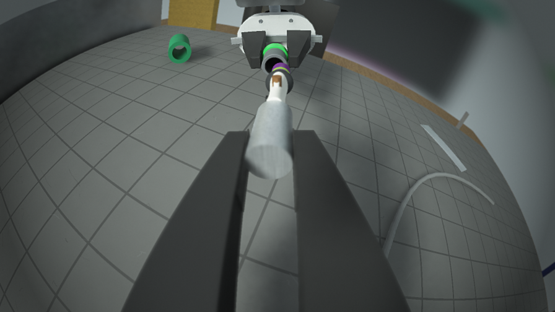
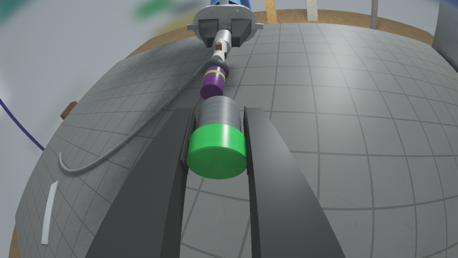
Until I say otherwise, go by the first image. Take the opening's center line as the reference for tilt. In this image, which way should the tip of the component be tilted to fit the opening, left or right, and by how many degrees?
Left, 3 degrees

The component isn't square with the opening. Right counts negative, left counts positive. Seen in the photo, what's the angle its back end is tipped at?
3°

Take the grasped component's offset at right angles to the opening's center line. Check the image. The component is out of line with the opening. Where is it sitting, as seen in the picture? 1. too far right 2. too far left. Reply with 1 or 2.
1

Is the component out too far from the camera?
No

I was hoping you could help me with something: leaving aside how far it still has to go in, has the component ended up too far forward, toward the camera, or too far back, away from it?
forward

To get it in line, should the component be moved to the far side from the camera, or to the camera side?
To the far side from the camera, 1.7 mm.

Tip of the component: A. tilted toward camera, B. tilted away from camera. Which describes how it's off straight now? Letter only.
B

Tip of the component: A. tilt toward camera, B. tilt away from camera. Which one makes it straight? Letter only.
A

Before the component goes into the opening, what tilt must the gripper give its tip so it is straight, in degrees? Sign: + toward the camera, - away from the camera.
+4°
